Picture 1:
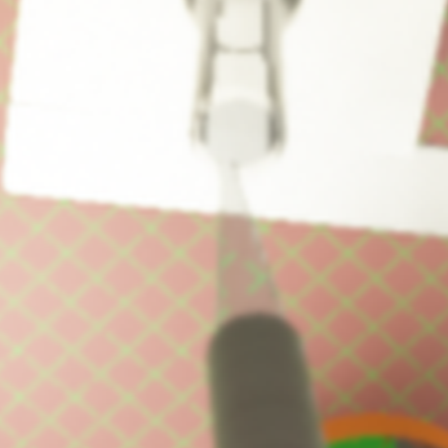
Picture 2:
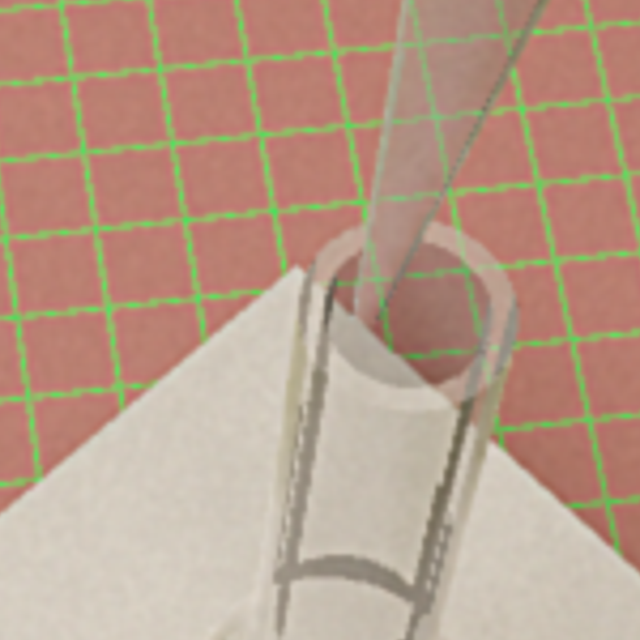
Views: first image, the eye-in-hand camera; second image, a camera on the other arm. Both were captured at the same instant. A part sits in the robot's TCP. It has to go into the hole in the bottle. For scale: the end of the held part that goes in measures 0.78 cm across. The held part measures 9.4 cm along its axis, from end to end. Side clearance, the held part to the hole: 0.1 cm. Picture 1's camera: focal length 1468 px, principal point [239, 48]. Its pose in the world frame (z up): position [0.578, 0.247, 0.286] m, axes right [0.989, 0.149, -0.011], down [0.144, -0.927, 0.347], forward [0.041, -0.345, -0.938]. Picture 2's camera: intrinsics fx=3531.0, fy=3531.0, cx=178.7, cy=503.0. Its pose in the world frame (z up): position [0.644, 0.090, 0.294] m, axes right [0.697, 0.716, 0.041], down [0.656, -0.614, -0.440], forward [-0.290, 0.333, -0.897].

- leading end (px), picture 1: [226, 159]
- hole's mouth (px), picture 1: [237, 134]
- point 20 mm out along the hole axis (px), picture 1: [235, 205]
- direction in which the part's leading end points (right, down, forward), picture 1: [-0.07, -0.36, 0.93]
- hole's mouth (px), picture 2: [408, 313]
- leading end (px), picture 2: [366, 313]
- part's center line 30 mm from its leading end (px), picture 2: [455, 49]
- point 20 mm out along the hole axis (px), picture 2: [446, 126]
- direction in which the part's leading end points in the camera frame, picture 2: [-0.10, 0.38, 0.92]
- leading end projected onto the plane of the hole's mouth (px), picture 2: [363, 330]
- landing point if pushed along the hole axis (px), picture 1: [227, 152]
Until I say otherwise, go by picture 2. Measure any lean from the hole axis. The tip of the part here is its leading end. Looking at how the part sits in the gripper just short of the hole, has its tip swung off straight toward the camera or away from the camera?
Its tip has swung 3° away from the camera.
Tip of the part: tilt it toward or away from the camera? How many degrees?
Toward, 3°
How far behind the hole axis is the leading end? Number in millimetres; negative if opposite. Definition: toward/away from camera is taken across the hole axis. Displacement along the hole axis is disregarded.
-1.7
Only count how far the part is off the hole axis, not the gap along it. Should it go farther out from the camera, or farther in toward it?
Farther out from the camera, 1.7 mm.
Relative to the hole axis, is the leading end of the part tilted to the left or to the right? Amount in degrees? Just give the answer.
left, 4°
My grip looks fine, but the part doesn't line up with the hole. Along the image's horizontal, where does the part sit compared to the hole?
To the left of it.
